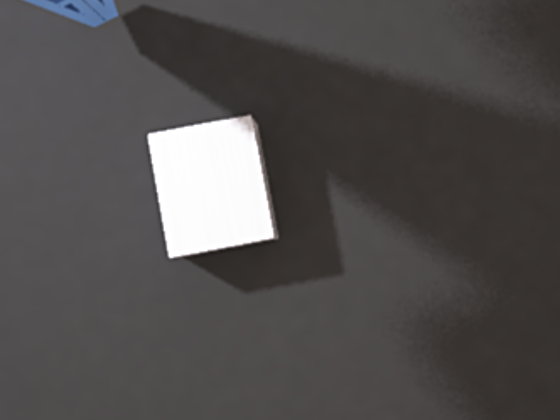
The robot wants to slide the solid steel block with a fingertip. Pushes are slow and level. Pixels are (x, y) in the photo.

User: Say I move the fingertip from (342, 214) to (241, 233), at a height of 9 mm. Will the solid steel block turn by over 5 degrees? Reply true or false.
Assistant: true

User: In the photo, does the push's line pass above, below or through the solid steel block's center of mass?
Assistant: Below it

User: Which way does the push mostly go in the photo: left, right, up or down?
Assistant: left
